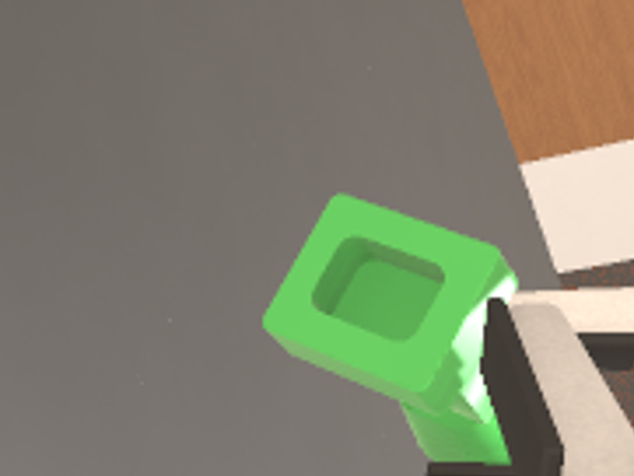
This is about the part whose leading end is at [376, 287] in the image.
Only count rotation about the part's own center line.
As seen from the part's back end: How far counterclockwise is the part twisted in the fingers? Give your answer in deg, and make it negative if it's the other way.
30

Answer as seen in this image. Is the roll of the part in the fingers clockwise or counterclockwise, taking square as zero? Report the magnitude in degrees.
Clockwise, 30°

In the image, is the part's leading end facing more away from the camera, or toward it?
Toward

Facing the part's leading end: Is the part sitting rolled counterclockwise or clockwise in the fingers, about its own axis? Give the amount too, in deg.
Clockwise, 30°
